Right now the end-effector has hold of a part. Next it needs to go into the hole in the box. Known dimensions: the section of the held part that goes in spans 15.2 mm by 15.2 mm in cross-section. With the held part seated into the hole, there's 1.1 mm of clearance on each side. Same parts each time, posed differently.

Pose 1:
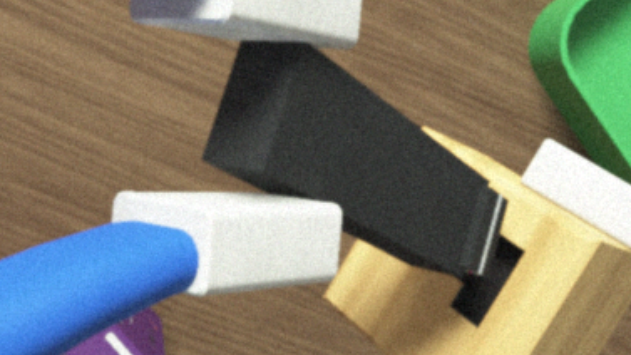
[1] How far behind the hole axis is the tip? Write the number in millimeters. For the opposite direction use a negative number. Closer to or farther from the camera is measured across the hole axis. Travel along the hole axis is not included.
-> -1.8
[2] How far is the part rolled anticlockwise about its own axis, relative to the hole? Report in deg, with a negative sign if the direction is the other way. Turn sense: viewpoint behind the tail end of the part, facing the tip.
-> +21
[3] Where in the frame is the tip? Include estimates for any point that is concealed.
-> (464, 232)
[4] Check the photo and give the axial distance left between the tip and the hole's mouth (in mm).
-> 8.2

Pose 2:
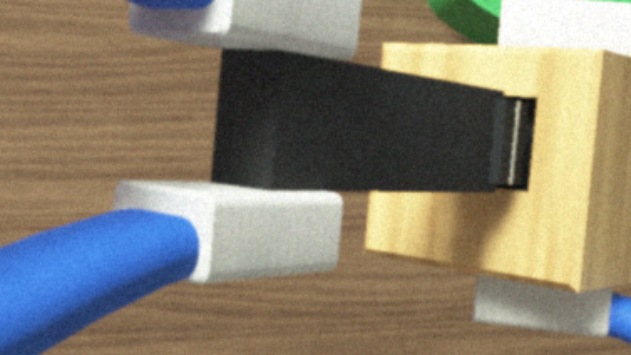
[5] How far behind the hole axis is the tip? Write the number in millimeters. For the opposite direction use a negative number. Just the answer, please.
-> 0.0
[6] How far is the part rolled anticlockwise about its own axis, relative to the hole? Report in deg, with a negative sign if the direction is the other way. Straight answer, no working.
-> 0
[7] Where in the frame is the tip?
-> (489, 140)
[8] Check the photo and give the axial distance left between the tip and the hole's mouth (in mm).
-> 0.4

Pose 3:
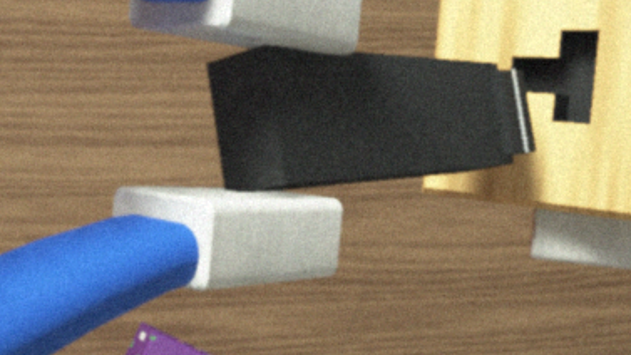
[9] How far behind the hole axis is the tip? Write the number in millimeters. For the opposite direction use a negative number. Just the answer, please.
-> +5.0
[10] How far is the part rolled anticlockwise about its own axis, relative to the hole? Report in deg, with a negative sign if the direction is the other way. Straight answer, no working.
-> +14
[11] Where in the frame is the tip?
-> (496, 118)
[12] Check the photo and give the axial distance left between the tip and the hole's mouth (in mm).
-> 9.3

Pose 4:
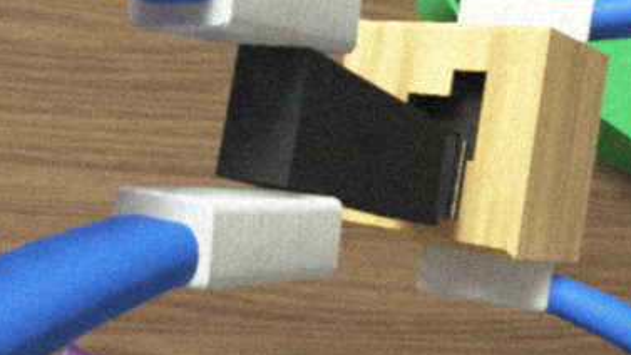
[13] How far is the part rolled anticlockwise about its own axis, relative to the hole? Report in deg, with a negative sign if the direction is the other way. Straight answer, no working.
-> +1
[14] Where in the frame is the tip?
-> (428, 178)
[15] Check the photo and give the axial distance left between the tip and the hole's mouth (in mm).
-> 2.2

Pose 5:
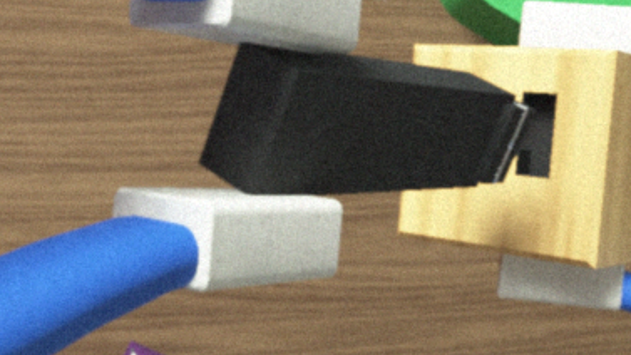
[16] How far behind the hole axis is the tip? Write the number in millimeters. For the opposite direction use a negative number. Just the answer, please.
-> -5.2
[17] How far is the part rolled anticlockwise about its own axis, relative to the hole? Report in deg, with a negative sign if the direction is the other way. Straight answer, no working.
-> -21
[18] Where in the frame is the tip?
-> (488, 130)
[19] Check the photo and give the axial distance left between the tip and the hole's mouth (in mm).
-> 21.5

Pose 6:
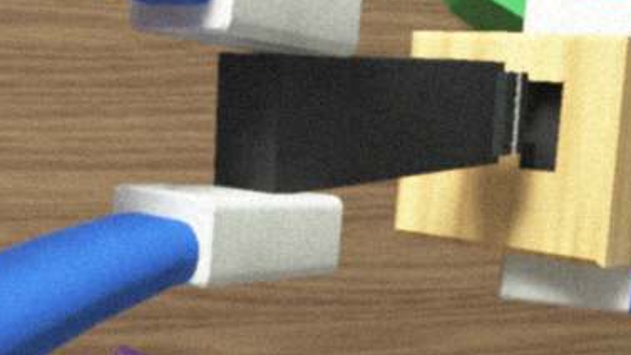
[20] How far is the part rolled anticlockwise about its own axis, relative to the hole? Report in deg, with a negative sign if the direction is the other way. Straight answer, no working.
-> -1
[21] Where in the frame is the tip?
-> (491, 109)
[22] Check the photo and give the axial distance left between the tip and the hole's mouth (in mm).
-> 11.5

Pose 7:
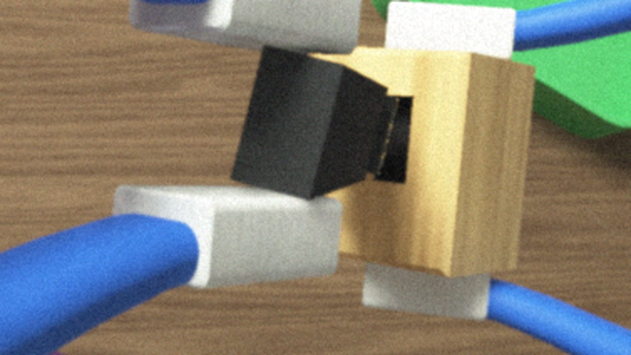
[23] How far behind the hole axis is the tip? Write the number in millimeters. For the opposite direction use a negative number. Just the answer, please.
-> +1.5
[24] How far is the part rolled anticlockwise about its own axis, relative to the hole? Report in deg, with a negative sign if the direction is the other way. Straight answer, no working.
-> -9
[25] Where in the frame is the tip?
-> (354, 127)
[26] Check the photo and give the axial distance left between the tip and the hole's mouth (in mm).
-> 5.0

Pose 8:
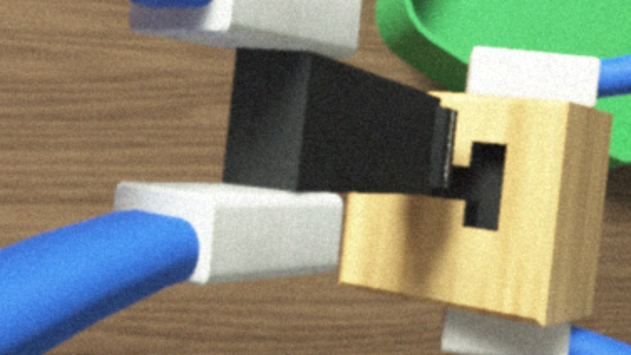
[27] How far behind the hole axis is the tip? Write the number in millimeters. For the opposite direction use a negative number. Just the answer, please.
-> +5.4
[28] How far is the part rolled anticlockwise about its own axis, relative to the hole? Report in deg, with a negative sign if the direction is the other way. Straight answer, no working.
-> 0
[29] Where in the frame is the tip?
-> (418, 145)
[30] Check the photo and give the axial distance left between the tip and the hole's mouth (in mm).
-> 10.6
